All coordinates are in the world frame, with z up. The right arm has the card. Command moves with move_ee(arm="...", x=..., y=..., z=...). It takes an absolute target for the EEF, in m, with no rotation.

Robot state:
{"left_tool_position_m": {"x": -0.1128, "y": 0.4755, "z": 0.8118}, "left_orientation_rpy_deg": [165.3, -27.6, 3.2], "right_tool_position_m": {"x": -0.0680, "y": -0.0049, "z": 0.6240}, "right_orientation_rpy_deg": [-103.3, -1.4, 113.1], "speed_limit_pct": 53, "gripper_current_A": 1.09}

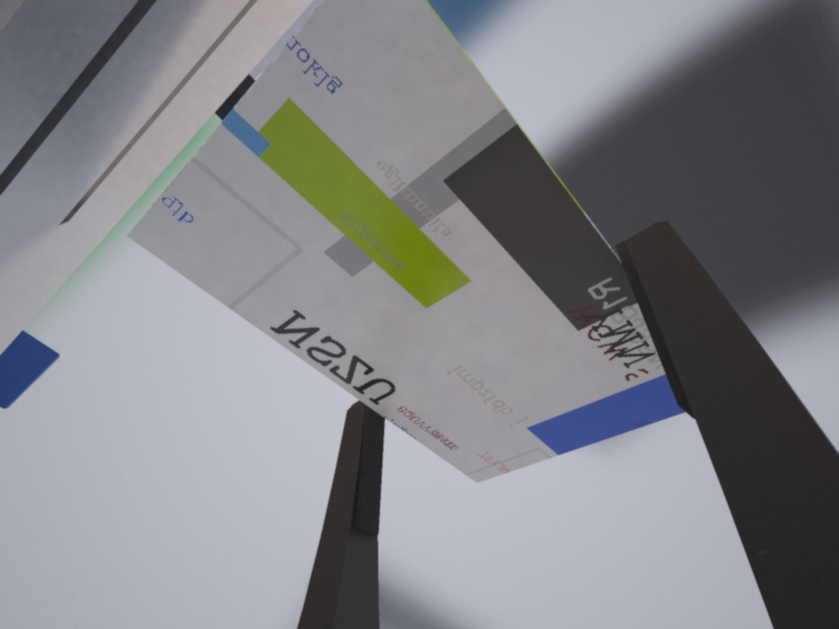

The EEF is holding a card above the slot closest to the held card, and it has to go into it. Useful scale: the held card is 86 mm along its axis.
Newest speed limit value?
53%

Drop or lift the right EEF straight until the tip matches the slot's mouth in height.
move_ee(arm="right", x=-0.0680, y=-0.0049, z=0.6171)
